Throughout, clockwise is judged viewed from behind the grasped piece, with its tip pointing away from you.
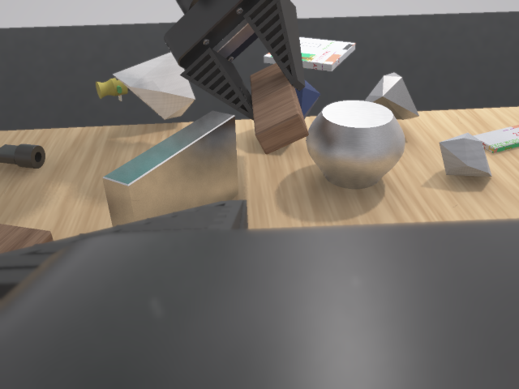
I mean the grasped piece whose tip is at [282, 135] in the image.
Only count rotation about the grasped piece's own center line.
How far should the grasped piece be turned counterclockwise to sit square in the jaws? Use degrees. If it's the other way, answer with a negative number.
-15
